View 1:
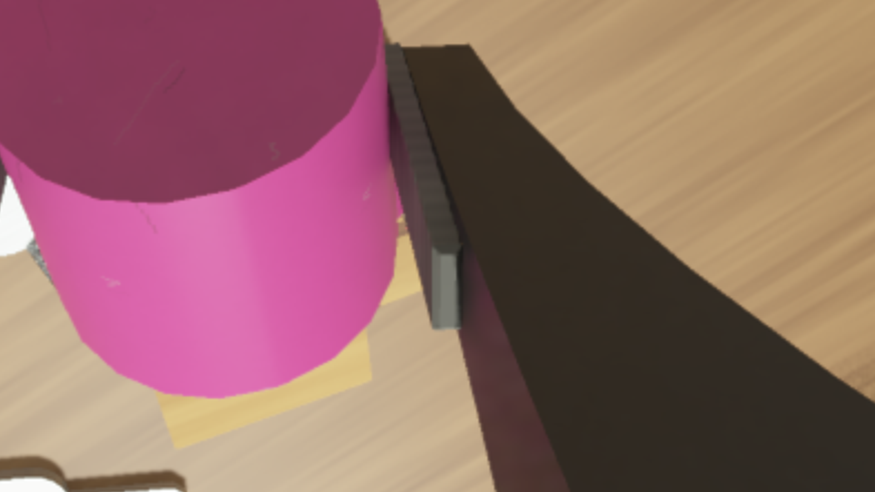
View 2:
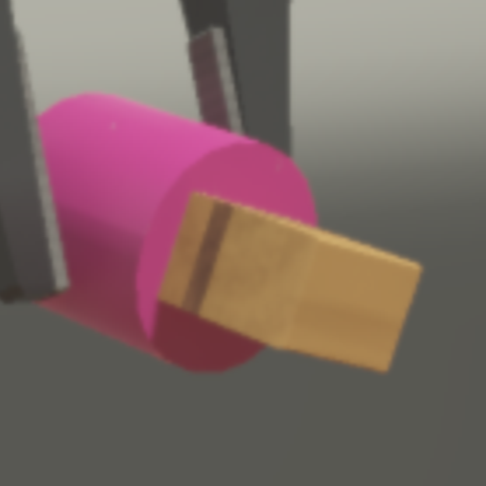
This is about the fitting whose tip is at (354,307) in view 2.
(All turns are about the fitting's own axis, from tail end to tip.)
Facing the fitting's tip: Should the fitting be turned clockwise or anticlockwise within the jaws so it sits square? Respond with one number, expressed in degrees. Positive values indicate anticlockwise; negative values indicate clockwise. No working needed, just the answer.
+16

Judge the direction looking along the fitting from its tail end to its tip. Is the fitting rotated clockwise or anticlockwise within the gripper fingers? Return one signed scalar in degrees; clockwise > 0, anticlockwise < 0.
-16

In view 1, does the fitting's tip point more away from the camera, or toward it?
away

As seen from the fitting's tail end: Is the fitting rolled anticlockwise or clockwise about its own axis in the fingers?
anticlockwise
